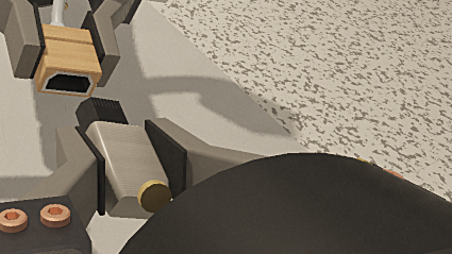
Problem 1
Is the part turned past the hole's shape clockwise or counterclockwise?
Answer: clockwise
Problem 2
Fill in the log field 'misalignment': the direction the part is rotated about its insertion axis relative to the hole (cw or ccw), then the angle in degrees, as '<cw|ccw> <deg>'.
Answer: cw 5
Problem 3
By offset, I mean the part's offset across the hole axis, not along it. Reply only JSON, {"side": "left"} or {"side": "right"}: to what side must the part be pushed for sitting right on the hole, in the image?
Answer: {"side": "left"}
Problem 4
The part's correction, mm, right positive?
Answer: -7.9 mm
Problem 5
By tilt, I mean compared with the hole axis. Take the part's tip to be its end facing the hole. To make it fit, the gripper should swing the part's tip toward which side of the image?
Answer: Right
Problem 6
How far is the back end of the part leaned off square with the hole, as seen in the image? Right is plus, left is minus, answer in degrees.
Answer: 4°
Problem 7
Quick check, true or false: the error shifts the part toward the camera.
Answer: False
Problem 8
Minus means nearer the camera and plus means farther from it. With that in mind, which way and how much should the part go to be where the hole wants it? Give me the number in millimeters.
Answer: -3.9 mm
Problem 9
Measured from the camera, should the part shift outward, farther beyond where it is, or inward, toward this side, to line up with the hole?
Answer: Inward
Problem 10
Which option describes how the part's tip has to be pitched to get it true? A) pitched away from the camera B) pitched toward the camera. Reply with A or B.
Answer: B
